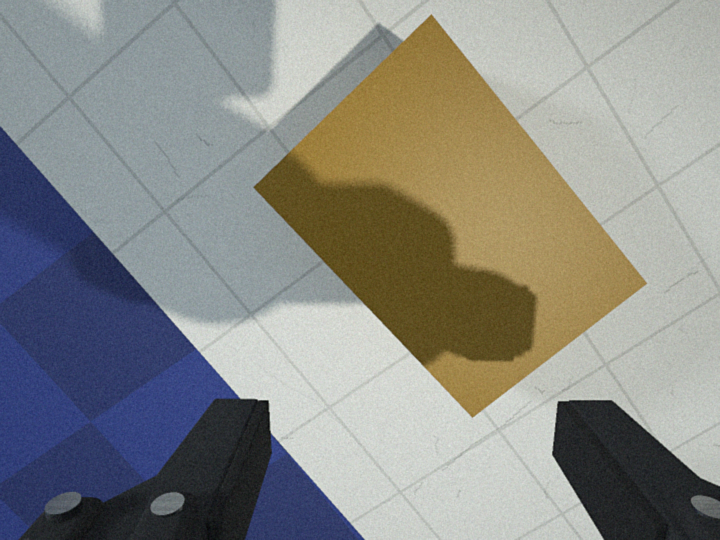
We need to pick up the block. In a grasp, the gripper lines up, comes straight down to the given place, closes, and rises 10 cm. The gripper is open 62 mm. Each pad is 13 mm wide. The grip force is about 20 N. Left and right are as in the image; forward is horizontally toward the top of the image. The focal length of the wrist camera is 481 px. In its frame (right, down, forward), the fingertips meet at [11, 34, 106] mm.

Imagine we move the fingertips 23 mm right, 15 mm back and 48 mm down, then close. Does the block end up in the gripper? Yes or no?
No

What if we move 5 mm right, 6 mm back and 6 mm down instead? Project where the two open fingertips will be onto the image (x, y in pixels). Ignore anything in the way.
[300, 434] and [565, 435]

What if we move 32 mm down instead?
[292, 362] and [511, 363]
